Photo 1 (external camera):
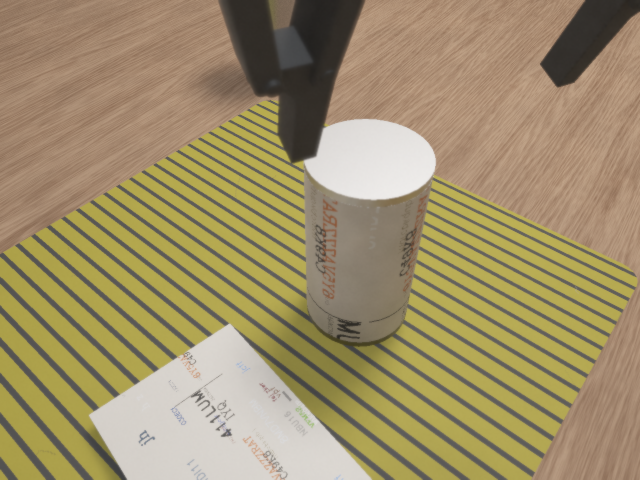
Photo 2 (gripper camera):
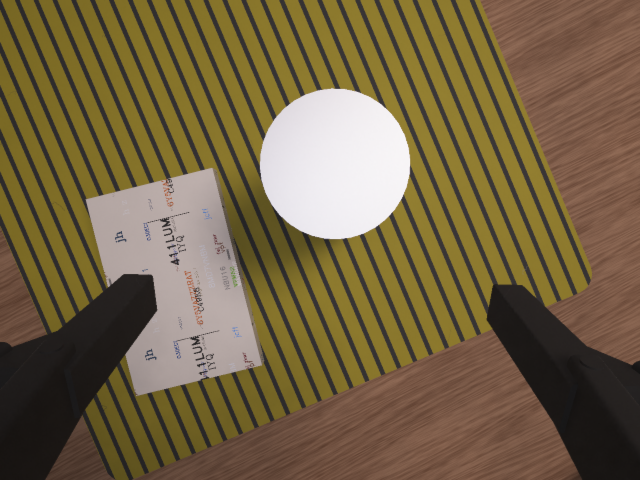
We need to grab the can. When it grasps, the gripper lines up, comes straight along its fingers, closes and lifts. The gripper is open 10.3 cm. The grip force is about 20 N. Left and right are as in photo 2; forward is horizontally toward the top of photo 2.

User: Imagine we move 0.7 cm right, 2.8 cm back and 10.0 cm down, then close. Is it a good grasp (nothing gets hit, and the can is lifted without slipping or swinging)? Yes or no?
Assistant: No

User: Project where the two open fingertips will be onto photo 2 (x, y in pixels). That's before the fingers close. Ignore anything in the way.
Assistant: [240, 319] and [431, 324]

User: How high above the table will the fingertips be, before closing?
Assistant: 8.0 cm

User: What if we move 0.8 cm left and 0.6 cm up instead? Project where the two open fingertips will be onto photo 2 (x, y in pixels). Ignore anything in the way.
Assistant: [120, 296] and [469, 306]
